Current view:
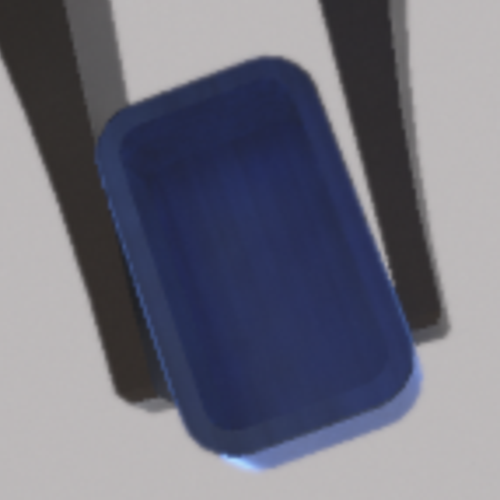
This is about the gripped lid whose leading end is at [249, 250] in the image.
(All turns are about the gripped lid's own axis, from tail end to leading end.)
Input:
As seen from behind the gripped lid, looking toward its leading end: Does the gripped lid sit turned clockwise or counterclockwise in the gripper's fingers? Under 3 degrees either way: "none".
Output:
Clockwise
